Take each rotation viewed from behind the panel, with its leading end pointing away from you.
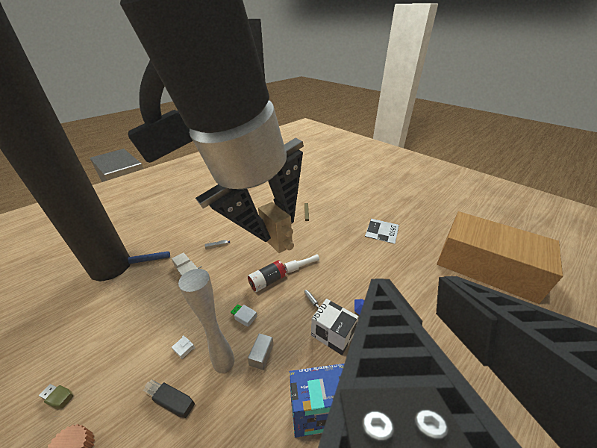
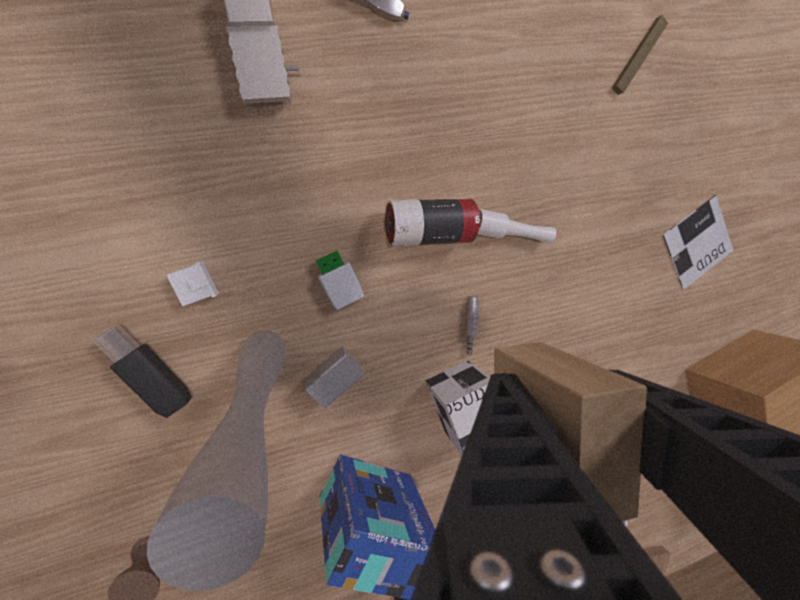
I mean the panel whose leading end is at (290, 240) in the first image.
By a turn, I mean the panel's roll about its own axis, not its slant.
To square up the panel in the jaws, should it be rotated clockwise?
yes
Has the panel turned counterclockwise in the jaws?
yes
